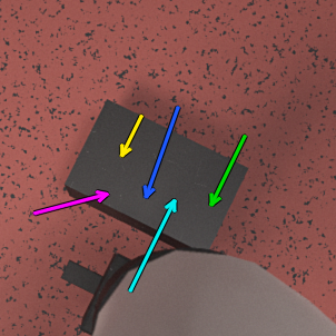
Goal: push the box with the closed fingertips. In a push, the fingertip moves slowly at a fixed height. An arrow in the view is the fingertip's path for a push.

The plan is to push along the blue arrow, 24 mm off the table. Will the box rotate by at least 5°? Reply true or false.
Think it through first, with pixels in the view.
The push goes from [177, 107] to [146, 196].
In the view, it goes mostly down.
The center of mass is at [151, 183].
The push's line passes through the center of mass.
Pushing down, through the center of mass, slides it with almost no turn.
Answer: false
